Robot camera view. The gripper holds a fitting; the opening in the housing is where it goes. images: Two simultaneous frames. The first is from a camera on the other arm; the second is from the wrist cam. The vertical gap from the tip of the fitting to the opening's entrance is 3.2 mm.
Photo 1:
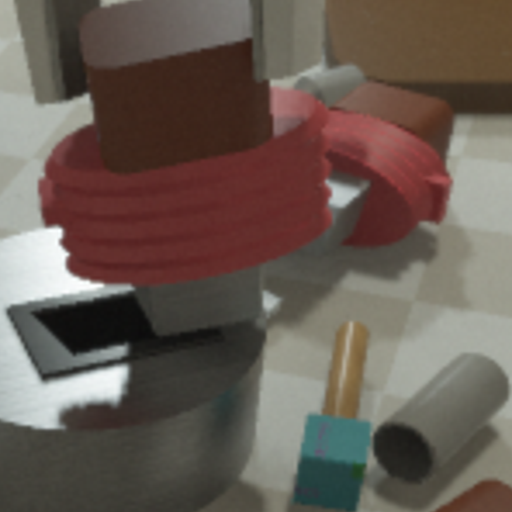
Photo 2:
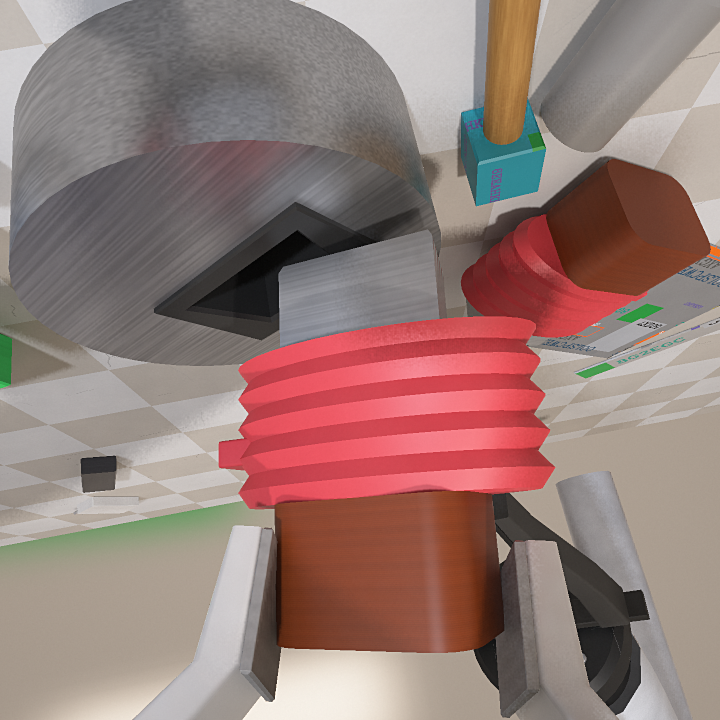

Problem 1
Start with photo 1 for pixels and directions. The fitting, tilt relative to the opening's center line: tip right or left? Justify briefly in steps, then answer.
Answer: Tip at [204, 305]
50 mm back along its center line: [178, 99]
If it were straight, that would be at [218, 89]
The difference has a component of 39.8 px left
At about 5.14 px/mm, that's 39.8 / 5.14 = 7.7 mm
Its tail end leans asin(7.7 / 50) = 9° that way, so its tip points right
Answer: Right

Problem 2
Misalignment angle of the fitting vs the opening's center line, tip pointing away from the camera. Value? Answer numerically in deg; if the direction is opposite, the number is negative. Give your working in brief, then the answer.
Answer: If it were straight, the fitting would be seen about 57° from end-on
It's seen about 53° from end-on
Its tail end leans 57 - 53 = 4° closer to the camera, so its tip points farther from the camera
Answer: 4

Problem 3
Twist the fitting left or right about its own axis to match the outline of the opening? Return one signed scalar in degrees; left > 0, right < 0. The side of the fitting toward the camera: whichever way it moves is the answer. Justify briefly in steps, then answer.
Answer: Across its tip, its midline runs from [141, 317] to [267, 293]
Matched to the opening, that would run from [145, 326] to [262, 284]
So it's rolled about 15° left
Answer: -15

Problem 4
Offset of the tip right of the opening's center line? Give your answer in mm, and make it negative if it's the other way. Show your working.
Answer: Tip at [204, 305], opening at [112, 320]
Gap along the axis ≈ 3.2 mm
Pushed straight in, it lands at [203, 317]
Its miss has a component of 90.5 px right
Scale that way ≈ 4.41 px/mm
Offset = 90.5 / 4.41 = 20.5 mm
Answer: 20.5
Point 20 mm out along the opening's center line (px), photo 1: [113, 242]
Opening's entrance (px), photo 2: [276, 286]
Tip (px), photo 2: [370, 264]
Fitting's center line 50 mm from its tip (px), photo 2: [387, 536]
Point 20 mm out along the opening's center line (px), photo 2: [289, 377]
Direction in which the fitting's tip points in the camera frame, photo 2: [-0.05, -0.96, 0.26]
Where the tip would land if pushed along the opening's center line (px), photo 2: [367, 250]
